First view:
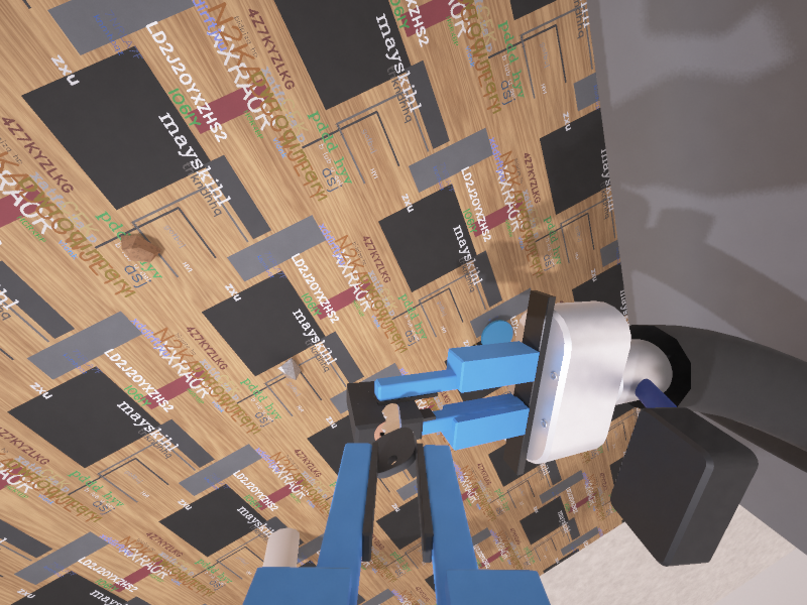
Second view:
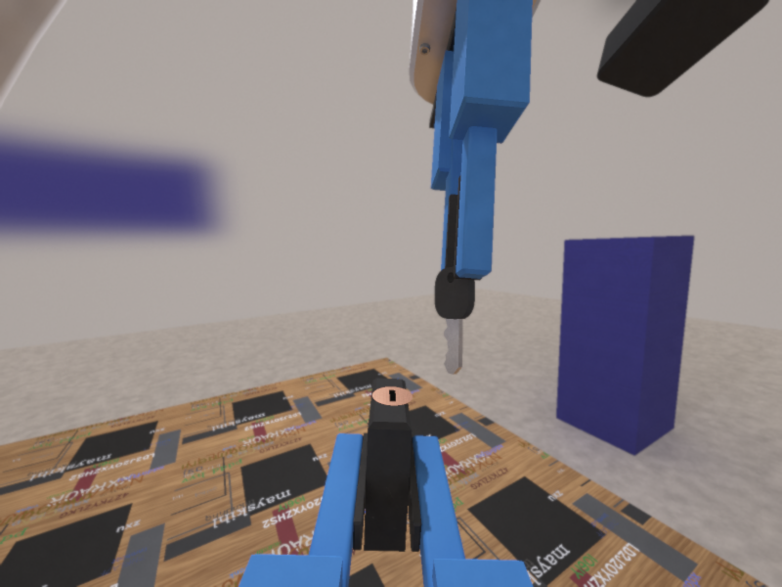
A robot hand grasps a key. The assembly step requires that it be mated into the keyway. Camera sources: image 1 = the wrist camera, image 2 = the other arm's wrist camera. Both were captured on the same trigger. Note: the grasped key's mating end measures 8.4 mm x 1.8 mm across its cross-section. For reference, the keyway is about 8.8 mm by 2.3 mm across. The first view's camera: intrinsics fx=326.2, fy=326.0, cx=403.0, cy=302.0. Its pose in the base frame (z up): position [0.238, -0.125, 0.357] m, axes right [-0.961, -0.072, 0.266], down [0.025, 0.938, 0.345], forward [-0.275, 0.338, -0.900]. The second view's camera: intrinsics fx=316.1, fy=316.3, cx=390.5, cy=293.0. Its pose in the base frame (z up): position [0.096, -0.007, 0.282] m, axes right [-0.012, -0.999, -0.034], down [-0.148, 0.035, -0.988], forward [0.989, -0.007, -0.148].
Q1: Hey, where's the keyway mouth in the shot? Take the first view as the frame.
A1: [388, 433]
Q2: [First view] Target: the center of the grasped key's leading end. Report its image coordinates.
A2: [389, 405]
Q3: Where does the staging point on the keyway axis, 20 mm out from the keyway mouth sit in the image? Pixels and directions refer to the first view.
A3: [398, 461]
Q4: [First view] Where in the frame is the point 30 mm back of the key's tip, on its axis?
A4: [393, 453]
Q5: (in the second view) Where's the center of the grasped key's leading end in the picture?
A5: [452, 373]
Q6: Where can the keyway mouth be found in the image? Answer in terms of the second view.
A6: [392, 395]
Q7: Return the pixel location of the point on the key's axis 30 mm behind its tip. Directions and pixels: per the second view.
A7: [453, 290]
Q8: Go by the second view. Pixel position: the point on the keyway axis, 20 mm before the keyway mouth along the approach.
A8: [394, 341]
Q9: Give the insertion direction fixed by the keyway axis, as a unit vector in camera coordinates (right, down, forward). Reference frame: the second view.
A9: [-0.04, 0.99, 0.14]
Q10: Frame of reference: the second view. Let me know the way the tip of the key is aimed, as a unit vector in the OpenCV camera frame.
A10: [-0.02, 1.00, -0.04]
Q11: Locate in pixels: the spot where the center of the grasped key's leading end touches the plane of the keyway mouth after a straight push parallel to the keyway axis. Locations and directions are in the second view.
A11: [450, 395]
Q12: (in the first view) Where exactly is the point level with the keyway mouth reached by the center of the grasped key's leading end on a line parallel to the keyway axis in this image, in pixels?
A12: [386, 396]
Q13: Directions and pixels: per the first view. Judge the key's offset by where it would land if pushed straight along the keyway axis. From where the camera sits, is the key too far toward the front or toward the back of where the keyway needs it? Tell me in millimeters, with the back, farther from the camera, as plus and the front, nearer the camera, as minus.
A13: -20.7 mm
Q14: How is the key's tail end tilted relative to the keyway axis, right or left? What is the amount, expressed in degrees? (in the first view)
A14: Left, 10°
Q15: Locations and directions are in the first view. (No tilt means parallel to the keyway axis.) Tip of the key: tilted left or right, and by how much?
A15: Right by 10°
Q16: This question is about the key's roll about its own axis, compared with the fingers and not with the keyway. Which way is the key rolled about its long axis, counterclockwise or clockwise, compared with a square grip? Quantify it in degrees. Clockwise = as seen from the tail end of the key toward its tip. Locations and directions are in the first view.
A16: Counterclockwise, 28°
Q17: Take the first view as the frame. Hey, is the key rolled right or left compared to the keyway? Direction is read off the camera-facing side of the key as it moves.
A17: Left
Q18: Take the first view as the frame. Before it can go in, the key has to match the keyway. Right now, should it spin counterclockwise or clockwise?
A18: clockwise
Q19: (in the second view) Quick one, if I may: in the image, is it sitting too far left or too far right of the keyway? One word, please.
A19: right
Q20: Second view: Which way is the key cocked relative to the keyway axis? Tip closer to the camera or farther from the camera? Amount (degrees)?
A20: Closer, 10°
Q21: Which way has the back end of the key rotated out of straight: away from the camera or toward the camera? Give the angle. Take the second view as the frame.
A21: Away from the camera, 10°
